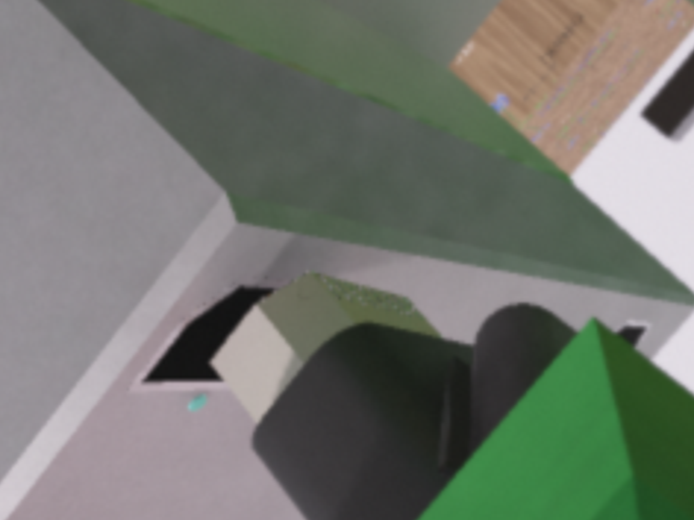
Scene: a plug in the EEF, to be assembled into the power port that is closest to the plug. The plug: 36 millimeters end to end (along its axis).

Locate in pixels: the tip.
(323, 328)

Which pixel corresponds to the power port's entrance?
(249, 335)

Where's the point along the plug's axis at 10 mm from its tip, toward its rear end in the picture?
(380, 396)

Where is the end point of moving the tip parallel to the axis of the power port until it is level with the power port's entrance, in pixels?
(293, 296)

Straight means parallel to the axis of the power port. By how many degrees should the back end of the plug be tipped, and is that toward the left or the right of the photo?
4°, toward the right.

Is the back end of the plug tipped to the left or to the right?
left

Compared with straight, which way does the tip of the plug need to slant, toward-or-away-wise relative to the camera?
Toward the camera

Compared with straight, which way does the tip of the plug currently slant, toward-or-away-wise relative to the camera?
Away from the camera

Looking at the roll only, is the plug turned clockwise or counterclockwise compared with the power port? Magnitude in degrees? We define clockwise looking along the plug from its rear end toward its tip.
Counterclockwise, 1°
